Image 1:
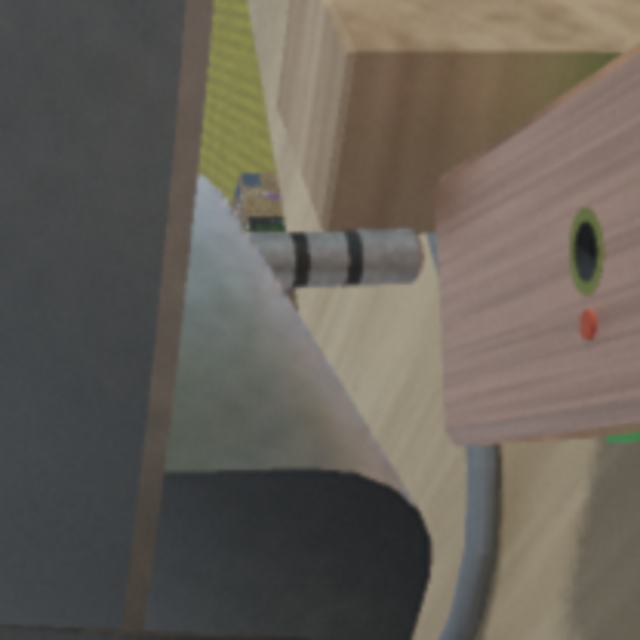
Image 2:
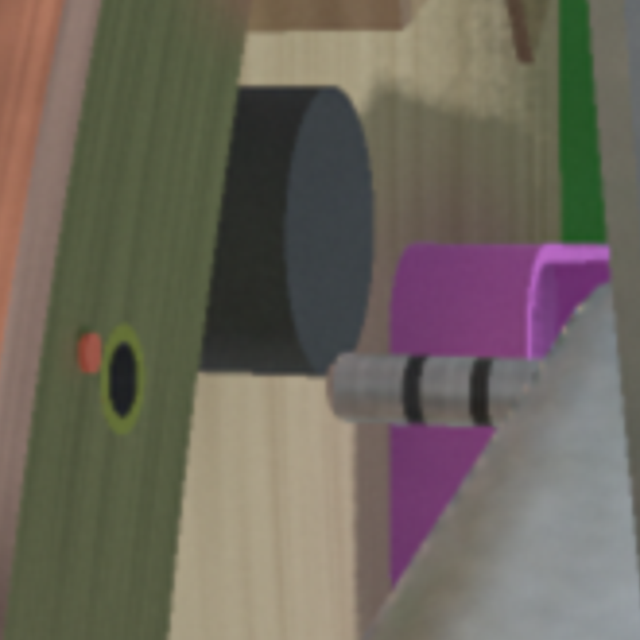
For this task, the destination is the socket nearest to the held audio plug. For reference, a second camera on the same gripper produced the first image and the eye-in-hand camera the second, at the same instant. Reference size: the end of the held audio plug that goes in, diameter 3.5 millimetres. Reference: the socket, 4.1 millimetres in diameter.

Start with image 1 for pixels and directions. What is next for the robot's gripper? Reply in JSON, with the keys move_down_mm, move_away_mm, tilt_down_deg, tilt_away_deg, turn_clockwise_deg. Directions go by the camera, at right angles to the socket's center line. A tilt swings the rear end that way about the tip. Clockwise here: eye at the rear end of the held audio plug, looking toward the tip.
{"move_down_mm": 0.0, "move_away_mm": 0.0, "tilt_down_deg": -1, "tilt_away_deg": 0, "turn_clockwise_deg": 0}
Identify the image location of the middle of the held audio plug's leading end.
(417, 256)
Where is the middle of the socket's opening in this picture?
(586, 251)
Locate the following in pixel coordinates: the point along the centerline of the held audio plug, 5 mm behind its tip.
(344, 258)
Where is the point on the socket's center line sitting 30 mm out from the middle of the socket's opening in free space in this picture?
(142, 260)
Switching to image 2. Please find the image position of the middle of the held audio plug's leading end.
(333, 387)
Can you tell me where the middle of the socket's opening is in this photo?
(122, 379)
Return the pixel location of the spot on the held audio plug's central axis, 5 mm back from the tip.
(426, 390)
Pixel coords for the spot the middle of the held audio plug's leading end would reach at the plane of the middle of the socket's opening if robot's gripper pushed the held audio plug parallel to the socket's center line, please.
(122, 378)
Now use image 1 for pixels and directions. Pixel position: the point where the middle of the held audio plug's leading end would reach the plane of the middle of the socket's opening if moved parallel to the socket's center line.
(586, 251)
